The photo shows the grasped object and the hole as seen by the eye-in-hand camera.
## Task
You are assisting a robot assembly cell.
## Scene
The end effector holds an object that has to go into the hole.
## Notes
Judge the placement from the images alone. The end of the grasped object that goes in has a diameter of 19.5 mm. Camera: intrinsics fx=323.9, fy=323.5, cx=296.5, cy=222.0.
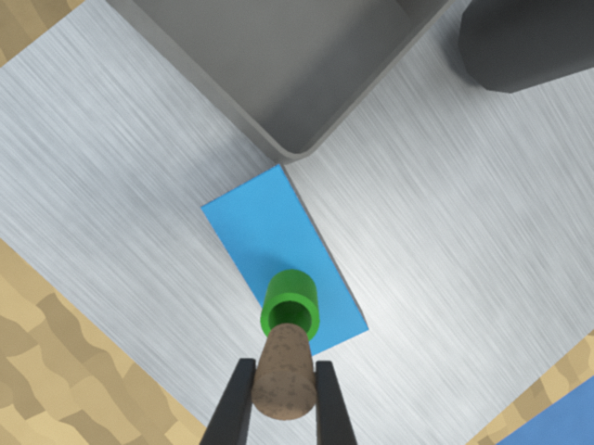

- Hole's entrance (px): [289, 320]
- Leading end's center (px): [287, 340]
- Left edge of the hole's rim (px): [267, 319]
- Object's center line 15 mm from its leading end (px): [285, 370]
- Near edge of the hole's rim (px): [291, 300]
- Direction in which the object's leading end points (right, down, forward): [0.02, -0.34, 0.94]
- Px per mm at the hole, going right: 2.2
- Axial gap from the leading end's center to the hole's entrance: 20.7 mm

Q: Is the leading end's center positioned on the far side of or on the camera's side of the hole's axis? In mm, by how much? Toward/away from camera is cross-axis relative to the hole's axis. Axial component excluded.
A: 3.2 mm to the camera's side

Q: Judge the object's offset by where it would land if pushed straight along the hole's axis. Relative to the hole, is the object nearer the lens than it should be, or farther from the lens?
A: Nearer

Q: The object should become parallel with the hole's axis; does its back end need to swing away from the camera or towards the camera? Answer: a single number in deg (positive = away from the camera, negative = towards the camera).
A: -7
